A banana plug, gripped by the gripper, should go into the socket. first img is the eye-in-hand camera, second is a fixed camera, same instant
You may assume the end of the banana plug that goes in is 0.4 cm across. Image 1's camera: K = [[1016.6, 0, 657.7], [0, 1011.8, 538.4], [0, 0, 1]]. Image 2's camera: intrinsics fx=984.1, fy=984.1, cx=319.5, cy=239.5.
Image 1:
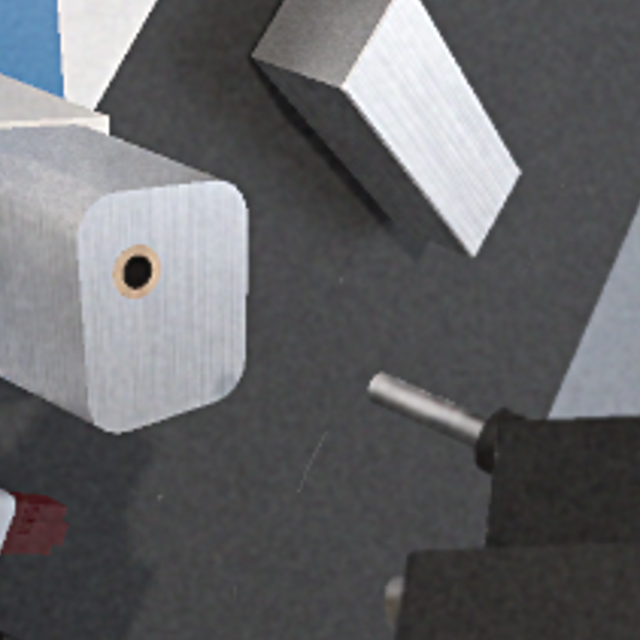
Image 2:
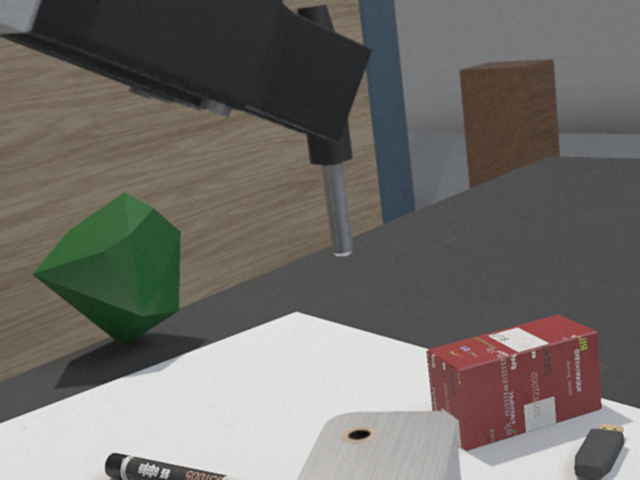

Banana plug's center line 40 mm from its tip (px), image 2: (316, 39)

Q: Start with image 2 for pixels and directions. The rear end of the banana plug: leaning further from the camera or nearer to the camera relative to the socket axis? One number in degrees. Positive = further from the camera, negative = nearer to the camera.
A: 1

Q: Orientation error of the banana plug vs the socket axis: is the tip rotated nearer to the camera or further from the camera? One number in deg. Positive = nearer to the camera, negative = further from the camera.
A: 1
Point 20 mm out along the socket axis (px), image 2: (347, 341)
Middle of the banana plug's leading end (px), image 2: (343, 253)
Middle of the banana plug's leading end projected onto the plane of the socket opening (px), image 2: (365, 439)
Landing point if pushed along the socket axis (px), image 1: (148, 283)
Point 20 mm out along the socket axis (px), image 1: (252, 323)
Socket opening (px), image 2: (359, 434)
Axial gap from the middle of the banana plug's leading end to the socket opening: 38 mm
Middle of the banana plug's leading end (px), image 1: (375, 386)
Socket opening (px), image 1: (137, 272)

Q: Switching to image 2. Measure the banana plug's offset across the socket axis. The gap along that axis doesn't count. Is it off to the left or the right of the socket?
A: right

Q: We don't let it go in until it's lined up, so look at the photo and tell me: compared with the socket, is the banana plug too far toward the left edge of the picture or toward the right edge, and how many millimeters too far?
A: Toward the right edge, 1 mm
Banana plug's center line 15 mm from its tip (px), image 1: (473, 430)

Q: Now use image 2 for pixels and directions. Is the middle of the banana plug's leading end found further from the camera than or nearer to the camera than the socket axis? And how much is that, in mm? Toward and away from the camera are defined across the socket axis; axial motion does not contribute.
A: Nearer, 2 mm
